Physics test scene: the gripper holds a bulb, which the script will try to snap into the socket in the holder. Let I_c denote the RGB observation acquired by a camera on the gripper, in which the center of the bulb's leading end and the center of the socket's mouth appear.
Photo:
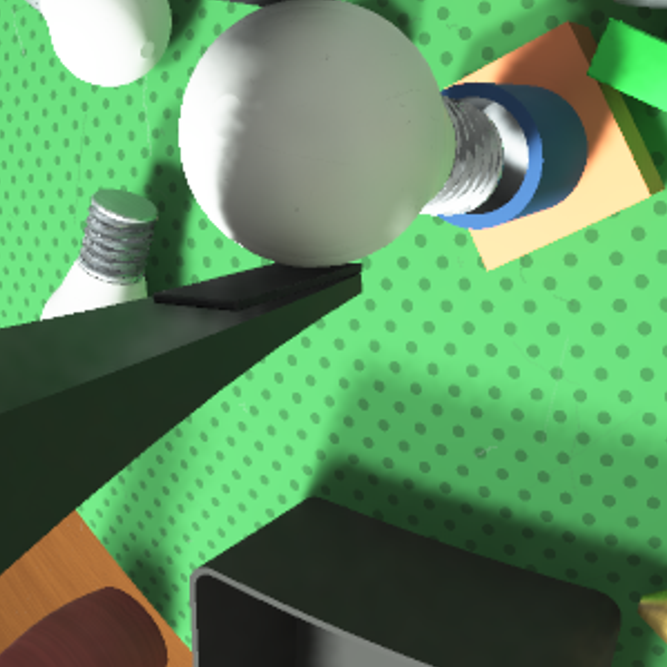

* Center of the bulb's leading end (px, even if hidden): (453, 158)
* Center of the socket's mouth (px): (472, 156)
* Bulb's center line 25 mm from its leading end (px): (398, 148)
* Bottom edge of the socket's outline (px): (480, 214)
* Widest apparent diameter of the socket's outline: 118 px
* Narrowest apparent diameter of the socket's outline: 106 px
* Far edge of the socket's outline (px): (421, 162)
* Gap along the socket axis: 7.9 mm
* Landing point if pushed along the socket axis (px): (468, 156)
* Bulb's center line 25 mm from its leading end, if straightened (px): (399, 165)
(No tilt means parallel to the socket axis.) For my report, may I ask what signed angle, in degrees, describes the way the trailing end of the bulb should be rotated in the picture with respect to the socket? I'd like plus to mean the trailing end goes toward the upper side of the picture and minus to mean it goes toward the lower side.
-8°
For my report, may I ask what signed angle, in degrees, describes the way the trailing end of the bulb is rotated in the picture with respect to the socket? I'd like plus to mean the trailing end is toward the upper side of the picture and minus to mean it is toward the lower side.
+8°
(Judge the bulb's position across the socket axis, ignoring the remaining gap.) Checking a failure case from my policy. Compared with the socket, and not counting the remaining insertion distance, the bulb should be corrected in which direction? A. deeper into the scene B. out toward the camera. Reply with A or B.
B
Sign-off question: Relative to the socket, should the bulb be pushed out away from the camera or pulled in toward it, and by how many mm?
In toward the camera, 1.1 mm
